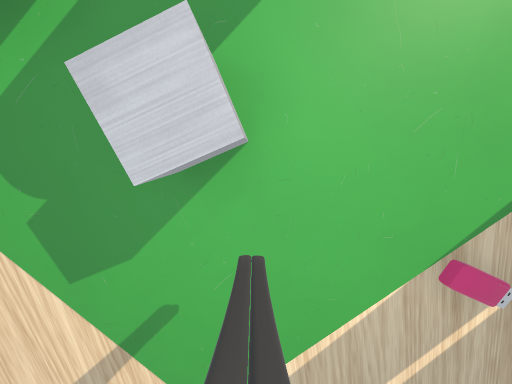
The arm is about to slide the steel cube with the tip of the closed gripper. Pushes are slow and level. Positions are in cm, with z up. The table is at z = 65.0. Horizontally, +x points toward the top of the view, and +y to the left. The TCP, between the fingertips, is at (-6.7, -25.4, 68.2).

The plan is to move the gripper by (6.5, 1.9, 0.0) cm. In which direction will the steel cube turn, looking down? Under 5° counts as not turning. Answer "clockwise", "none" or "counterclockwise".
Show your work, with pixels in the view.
The push goes from (251, 259) to (201, 108).
In the view, it goes mostly up.
The center of mass is at (181, 112). Projected to the push's height, it's at (171, 108).
The push's line passes right of the center of mass.
Pushing up, right of the center of mass, turns it counterclockwise.
Answer: counterclockwise

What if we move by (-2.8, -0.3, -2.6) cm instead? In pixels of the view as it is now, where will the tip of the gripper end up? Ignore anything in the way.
(257, 277)

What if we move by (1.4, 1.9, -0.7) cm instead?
(212, 224)

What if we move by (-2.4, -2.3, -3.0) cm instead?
(289, 269)

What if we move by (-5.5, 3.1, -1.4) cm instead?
(199, 332)
